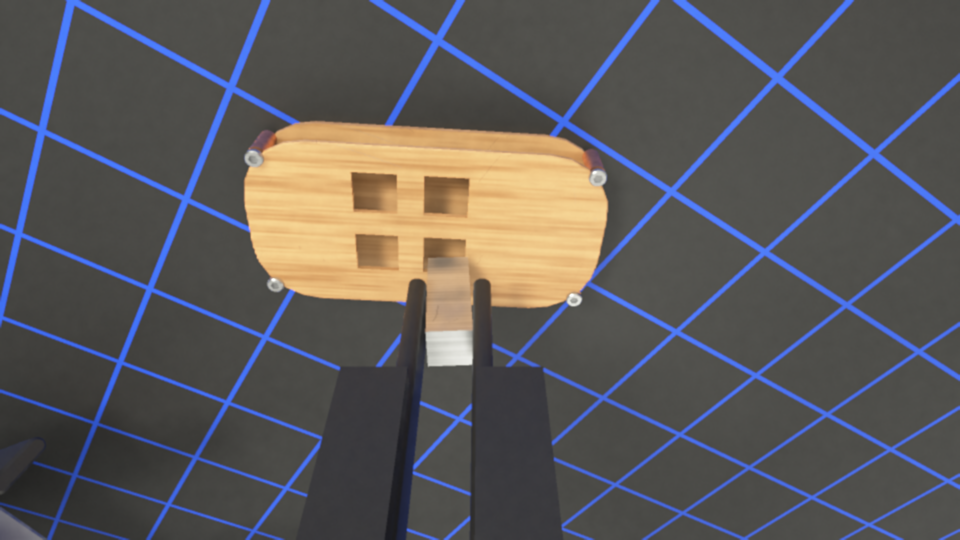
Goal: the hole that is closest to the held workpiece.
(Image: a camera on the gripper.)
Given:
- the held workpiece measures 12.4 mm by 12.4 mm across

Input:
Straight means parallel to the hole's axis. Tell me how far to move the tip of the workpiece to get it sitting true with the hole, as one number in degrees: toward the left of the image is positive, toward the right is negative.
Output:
-3°
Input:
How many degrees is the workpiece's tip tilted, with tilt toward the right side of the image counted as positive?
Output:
-3°
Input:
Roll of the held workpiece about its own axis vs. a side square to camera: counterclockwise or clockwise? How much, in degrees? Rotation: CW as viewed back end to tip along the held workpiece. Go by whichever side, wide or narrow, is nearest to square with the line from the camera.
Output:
1 deg counterclockwise
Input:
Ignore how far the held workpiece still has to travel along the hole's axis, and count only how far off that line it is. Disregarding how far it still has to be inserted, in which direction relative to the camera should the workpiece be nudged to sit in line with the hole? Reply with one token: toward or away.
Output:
toward
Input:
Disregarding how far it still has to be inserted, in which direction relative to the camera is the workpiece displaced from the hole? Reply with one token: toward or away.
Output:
away
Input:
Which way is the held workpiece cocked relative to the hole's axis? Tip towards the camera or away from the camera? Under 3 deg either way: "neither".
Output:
neither
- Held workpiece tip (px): (448, 273)
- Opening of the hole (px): (444, 256)
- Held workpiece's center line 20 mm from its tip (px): (449, 313)
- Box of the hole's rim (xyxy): [423, 237, 466, 273]
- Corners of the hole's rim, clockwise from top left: (423, 237), (466, 239), (464, 273), (423, 271)
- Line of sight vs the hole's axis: 35 deg
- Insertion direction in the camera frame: [0.00, -0.59, 0.81]
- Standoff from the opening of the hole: 1.9 mm
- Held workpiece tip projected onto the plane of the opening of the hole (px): (448, 270)
